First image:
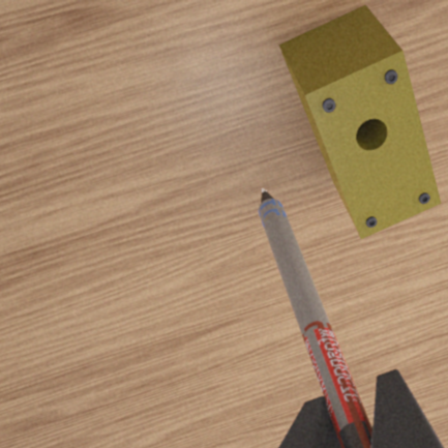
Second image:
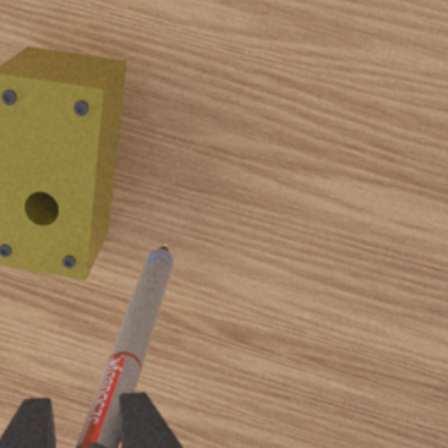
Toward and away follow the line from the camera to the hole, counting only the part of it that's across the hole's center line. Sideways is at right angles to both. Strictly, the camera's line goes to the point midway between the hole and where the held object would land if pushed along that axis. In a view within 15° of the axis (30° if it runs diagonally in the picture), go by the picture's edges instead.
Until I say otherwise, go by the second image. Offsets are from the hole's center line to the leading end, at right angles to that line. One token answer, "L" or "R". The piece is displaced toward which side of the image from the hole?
R
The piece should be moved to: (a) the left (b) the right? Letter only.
a
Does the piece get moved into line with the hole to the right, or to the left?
left
